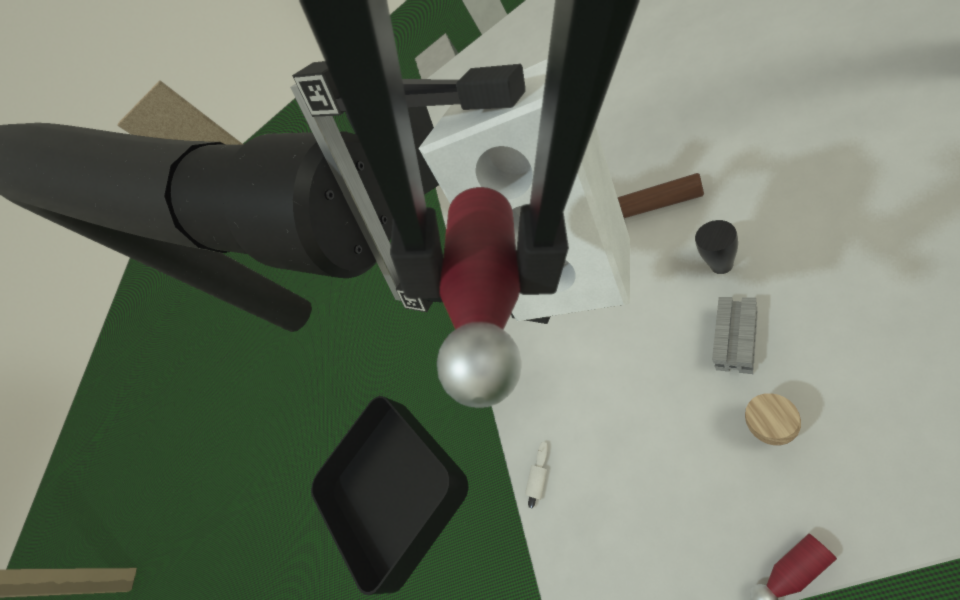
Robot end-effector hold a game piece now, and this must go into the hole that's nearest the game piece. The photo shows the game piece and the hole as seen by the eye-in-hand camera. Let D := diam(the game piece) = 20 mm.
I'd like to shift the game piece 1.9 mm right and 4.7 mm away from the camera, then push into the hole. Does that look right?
Not yet. Tilt the game piece's back end 12° left and 6° away from the camera, pivoting on its leading end. Then make that move, and slide it straight in.

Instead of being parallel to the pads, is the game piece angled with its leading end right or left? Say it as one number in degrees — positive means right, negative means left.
1

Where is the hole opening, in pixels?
(503, 174)

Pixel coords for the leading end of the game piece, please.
(480, 215)

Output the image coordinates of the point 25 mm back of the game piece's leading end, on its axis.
(480, 267)

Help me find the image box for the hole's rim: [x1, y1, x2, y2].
[475, 146, 532, 199]

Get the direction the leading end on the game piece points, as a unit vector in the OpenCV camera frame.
[0.00, -0.69, 0.72]

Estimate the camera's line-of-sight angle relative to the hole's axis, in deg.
31

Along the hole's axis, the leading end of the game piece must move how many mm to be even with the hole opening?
35.4 mm

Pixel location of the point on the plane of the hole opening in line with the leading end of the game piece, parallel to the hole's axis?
(503, 161)
